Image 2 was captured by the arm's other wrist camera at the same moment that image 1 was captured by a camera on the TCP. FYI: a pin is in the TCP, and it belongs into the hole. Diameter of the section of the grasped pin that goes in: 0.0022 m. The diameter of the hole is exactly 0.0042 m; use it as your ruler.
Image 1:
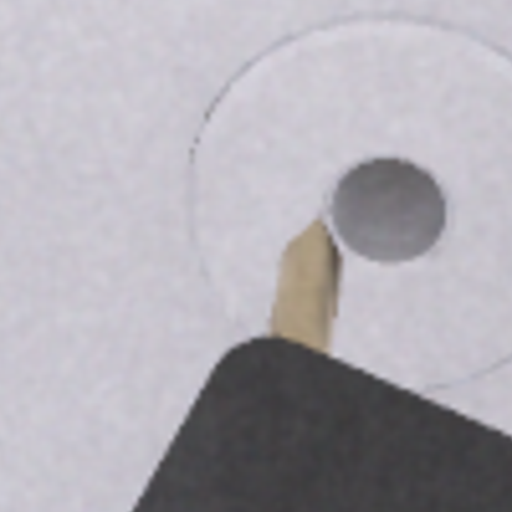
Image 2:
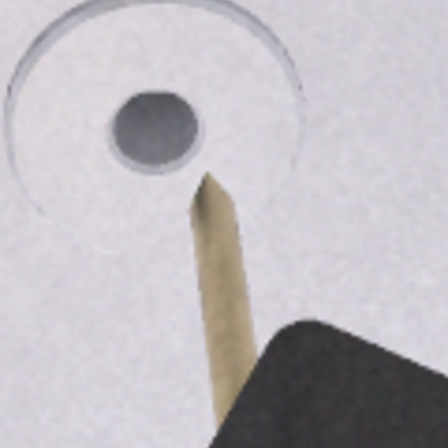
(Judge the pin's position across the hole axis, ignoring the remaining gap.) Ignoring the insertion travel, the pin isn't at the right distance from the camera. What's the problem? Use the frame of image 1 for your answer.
It's too close to the camera.
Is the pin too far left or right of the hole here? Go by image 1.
left
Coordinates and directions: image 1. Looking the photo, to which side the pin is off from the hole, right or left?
Left
